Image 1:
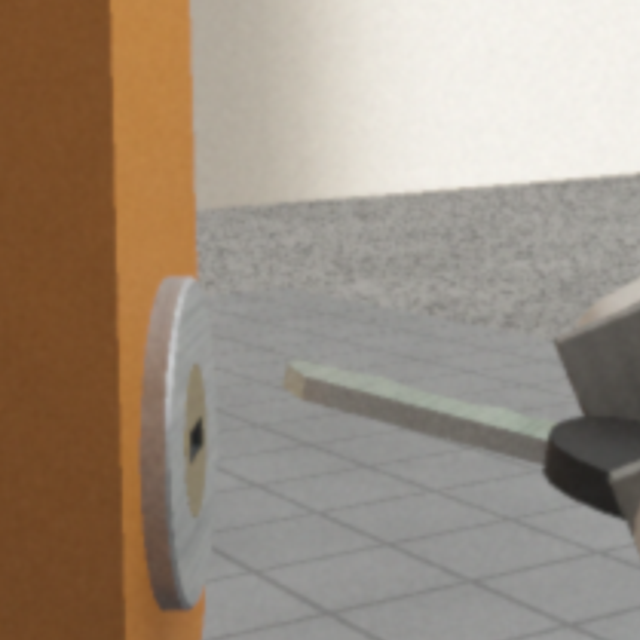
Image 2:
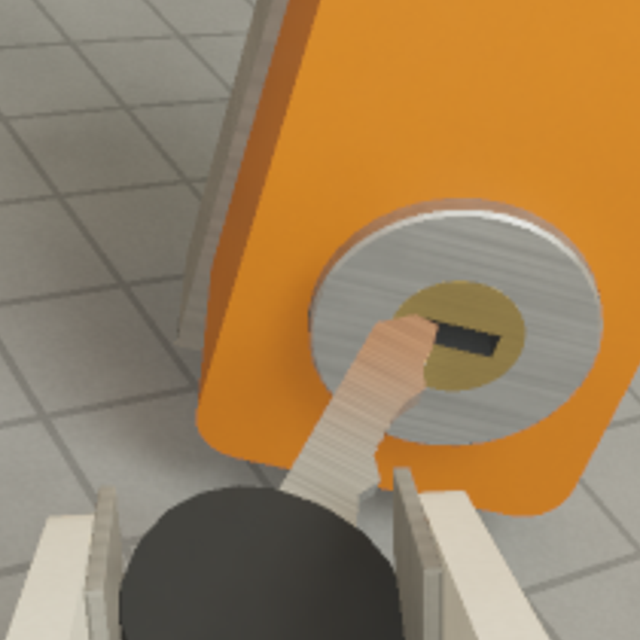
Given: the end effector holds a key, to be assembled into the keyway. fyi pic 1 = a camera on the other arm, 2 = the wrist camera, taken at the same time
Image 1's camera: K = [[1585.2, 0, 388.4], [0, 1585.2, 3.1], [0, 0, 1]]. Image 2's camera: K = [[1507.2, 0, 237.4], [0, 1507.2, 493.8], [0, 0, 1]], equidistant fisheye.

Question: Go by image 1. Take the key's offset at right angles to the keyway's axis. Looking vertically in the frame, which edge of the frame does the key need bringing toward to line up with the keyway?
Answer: The bottom edge

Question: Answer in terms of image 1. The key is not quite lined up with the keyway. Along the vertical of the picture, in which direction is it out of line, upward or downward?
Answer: Upward

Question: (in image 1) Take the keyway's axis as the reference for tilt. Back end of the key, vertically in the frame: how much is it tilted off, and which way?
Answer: 15°, down

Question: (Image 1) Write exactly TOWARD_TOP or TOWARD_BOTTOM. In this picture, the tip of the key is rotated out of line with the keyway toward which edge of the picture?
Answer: TOWARD_TOP

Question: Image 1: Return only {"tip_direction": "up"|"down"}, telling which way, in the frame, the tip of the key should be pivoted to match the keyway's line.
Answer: {"tip_direction": "down"}

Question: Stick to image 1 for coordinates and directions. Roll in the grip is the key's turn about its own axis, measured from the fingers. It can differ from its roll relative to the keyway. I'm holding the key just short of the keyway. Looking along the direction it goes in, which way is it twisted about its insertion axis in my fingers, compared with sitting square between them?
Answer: Clockwise

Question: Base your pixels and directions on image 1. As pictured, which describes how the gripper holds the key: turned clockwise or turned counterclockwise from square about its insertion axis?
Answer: It's held turned clockwise from square.

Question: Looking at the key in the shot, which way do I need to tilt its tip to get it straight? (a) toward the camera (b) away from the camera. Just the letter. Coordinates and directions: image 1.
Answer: a

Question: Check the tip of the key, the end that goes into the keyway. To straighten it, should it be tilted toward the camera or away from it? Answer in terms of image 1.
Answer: Toward the camera

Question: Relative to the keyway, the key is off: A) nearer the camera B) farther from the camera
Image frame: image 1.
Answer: A

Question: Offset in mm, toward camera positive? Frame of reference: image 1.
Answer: 7.3 mm
